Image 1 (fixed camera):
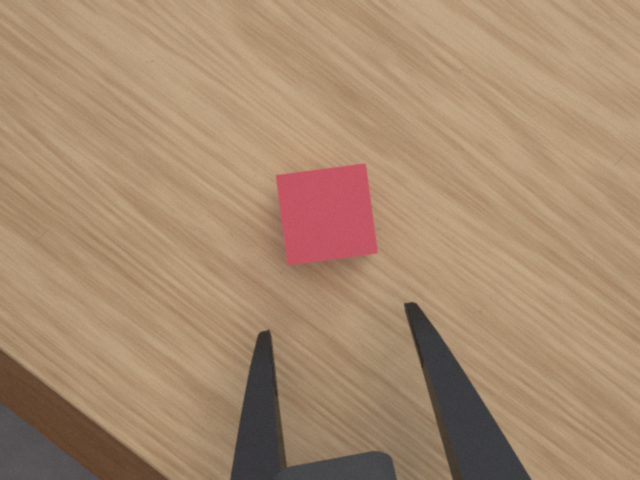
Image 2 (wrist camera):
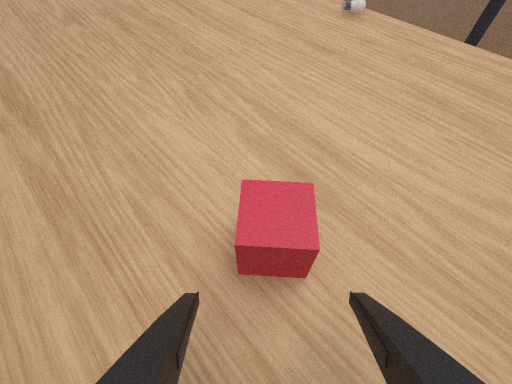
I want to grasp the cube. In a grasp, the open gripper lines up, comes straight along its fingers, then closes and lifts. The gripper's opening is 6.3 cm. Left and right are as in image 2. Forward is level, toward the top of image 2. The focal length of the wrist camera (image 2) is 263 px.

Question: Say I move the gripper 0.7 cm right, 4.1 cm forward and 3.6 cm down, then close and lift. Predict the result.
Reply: It's held firmly, and lifts cleanly.

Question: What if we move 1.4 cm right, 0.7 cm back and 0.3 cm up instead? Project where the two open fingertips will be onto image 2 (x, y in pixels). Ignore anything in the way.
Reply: (232, 313) and (390, 312)

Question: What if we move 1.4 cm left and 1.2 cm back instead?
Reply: (159, 329) and (320, 328)
